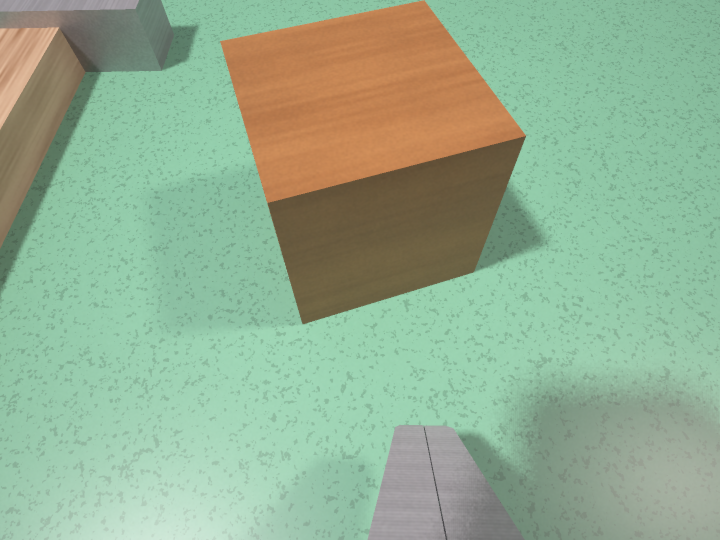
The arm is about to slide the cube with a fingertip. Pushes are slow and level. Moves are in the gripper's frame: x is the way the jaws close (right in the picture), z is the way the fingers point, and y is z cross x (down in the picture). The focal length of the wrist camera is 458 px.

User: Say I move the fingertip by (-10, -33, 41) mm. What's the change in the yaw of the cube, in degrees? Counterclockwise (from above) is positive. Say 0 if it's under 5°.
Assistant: 0

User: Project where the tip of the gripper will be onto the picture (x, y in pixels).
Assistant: (373, 211)

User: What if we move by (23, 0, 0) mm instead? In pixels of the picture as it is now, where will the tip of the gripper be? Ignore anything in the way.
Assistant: (549, 435)
